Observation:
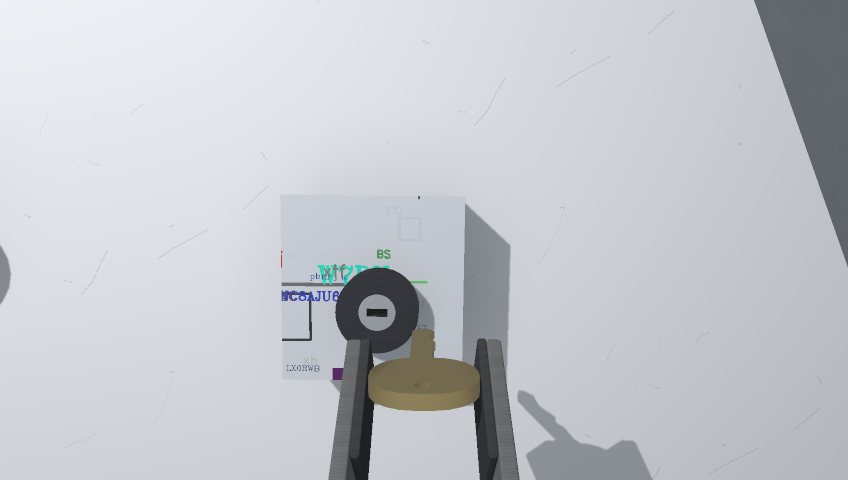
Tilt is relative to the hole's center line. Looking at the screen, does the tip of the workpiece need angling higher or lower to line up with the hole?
Higher
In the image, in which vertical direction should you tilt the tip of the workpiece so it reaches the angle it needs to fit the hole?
Up
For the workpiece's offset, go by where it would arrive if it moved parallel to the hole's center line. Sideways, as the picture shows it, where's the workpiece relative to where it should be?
Too far right
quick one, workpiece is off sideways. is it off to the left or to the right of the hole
to the right
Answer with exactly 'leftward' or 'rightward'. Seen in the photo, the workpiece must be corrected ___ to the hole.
leftward
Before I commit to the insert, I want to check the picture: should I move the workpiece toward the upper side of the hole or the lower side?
Move it toward the upper side in the picture.
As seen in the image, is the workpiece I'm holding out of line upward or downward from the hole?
downward
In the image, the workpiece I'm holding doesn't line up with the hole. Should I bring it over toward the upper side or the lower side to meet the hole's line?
upper
